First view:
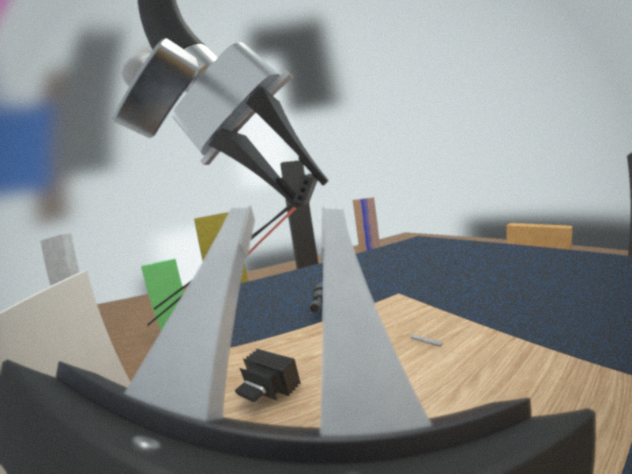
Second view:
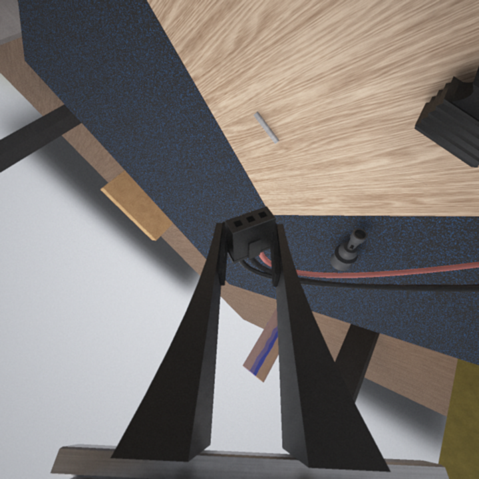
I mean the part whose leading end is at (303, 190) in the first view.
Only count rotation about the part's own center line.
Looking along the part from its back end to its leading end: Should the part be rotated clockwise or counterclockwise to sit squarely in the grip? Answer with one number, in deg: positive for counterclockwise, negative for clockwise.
27
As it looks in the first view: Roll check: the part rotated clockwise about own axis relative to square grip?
no
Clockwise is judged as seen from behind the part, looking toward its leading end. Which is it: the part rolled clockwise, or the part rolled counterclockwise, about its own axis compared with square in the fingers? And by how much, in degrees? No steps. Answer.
clockwise, 27°
